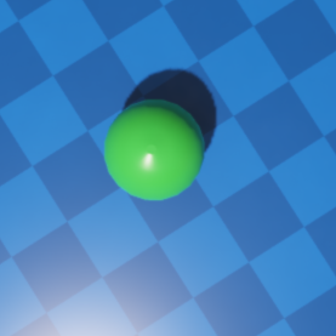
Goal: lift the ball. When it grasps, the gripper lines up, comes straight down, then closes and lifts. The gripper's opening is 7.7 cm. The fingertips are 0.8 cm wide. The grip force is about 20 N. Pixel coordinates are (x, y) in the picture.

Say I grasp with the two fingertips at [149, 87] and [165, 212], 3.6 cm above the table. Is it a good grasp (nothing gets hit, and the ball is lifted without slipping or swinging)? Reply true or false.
true
